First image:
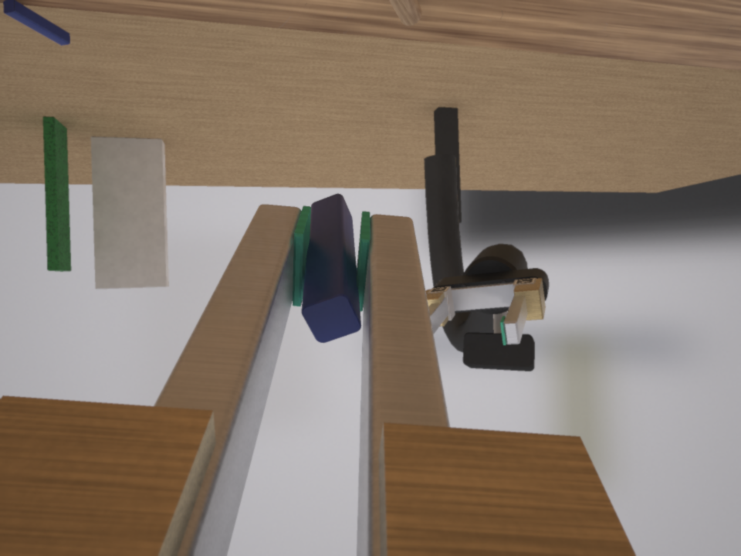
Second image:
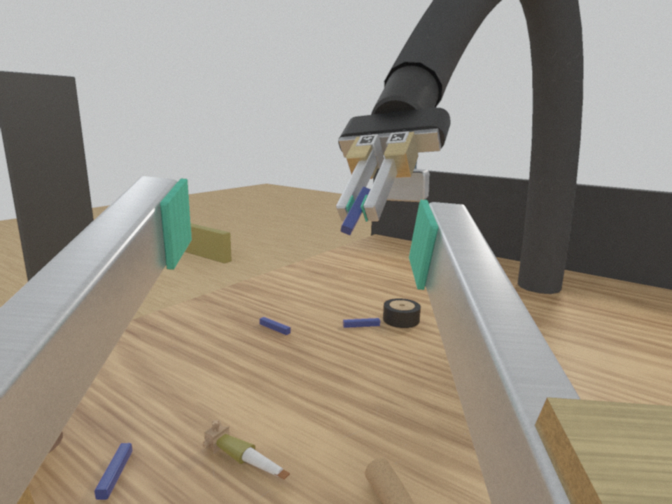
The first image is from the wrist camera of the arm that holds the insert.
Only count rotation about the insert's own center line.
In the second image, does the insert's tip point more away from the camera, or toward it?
toward
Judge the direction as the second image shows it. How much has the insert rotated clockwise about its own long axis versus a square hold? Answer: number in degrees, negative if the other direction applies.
26
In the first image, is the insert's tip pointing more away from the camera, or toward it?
away
